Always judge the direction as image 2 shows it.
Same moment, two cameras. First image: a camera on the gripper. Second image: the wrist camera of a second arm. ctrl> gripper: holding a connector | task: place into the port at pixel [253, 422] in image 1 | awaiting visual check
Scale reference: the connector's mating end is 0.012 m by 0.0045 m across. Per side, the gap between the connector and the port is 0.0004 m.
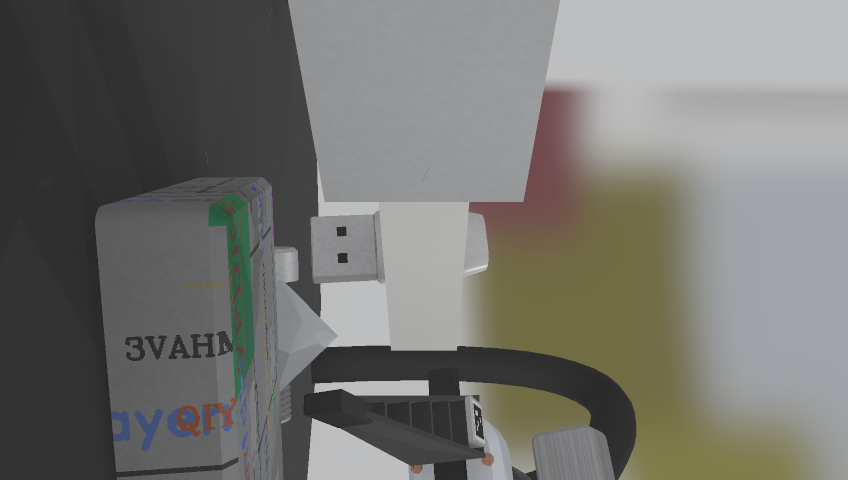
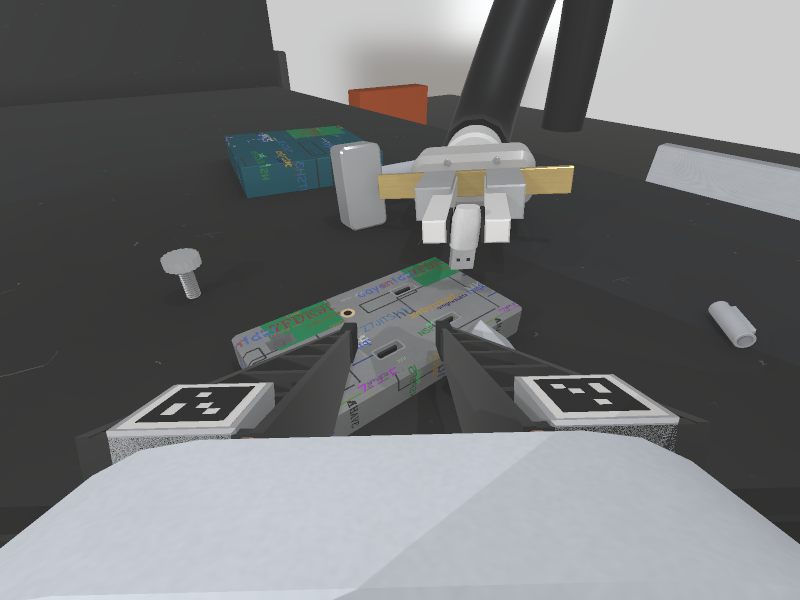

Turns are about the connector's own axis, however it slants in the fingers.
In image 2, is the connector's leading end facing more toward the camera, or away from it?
Away

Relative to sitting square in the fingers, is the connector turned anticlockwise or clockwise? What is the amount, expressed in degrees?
Anticlockwise, 18 deg
